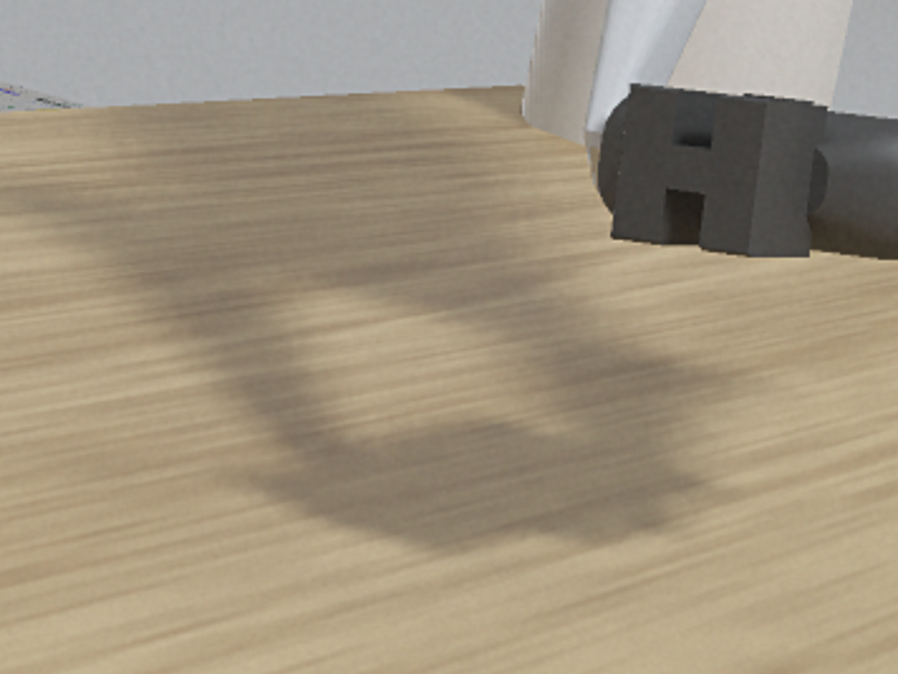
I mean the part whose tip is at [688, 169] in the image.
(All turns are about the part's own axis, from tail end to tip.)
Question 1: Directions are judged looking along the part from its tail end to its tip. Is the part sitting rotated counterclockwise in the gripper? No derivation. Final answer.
no
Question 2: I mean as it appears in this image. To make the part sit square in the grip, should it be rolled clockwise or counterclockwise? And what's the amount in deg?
clockwise, 6.4 deg
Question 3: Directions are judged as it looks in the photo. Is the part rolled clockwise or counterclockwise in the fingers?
counterclockwise
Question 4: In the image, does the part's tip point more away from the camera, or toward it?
toward
